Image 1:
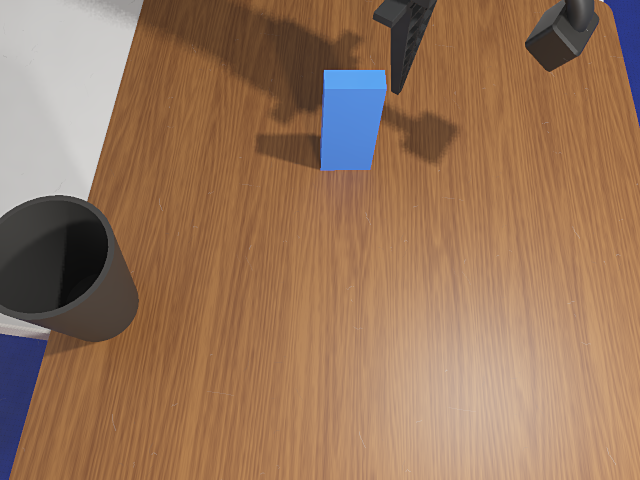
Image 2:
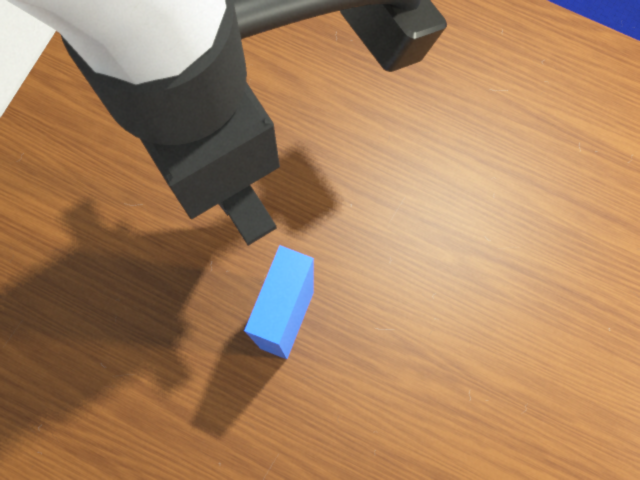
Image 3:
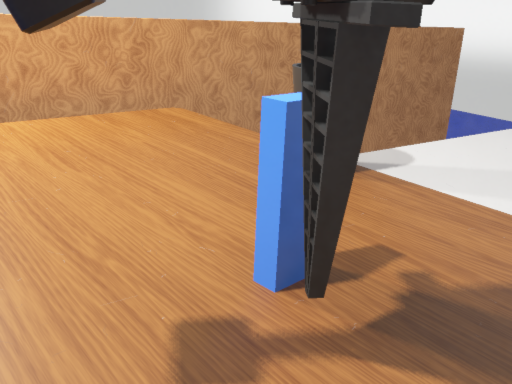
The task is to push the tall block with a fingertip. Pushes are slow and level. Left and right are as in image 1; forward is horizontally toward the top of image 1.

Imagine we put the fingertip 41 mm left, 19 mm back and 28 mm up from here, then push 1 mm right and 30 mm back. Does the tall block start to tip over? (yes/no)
yes
